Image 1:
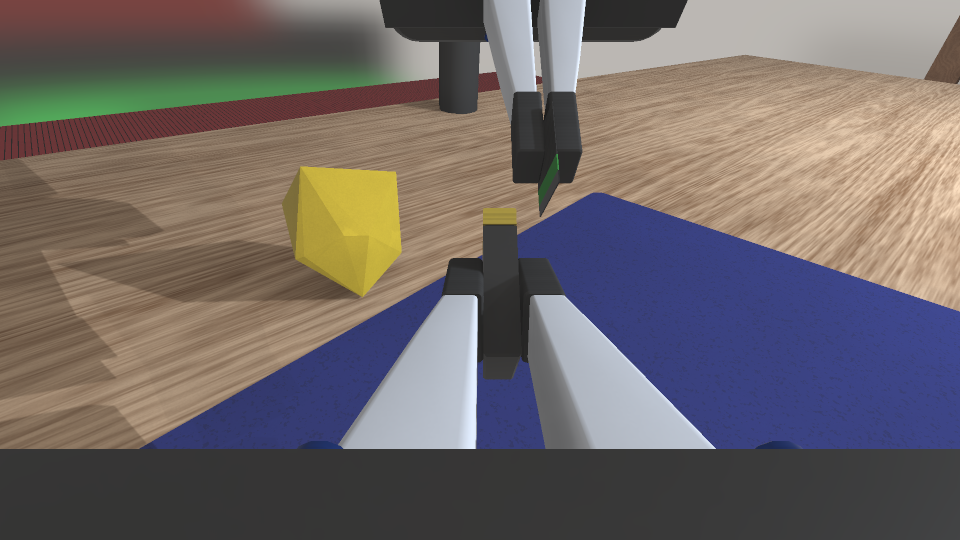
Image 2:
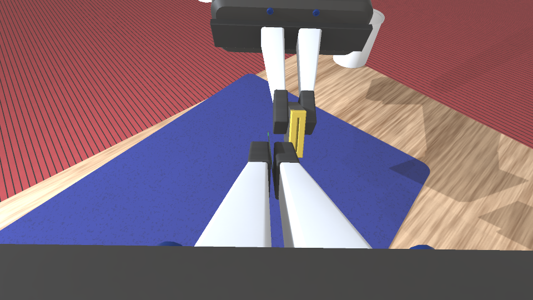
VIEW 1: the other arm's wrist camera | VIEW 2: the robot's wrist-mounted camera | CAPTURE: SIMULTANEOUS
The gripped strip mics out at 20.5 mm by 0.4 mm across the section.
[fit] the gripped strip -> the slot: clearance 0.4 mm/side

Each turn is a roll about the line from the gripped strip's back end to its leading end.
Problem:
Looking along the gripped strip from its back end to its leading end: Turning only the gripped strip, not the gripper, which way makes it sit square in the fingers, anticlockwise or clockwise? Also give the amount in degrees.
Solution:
clockwise, 9 degrees

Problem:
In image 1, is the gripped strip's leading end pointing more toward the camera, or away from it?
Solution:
toward
